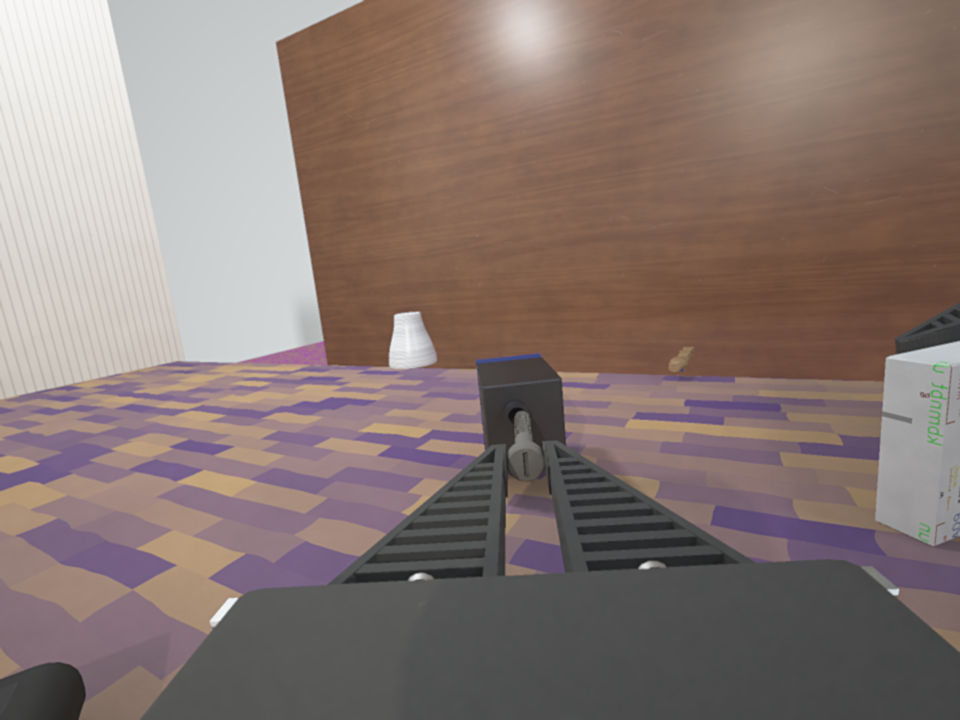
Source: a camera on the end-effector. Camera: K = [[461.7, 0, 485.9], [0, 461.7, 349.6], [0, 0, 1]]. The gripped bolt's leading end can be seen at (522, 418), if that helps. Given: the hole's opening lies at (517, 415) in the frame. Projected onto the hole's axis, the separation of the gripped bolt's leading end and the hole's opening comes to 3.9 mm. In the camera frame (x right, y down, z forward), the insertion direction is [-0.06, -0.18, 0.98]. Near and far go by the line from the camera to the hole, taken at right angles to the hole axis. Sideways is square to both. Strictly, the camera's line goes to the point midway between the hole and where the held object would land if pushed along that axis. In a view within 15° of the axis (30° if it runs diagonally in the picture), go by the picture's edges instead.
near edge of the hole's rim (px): (513, 407)
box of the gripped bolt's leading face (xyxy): [514, 411, 529, 425]
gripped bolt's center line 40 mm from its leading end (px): (525, 462)
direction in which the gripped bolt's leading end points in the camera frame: [0.05, -0.18, 0.98]
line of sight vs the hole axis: 20 degrees
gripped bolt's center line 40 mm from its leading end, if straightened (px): (540, 461)
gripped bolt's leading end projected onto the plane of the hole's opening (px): (520, 415)

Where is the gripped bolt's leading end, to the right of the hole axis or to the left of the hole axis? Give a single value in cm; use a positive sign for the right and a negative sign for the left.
0.14

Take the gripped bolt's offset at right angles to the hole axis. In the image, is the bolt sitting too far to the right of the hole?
Yes

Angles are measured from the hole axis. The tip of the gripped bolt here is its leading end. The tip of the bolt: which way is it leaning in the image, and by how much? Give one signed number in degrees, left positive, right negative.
-6°

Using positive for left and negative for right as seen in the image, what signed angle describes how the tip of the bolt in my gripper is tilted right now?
-6°
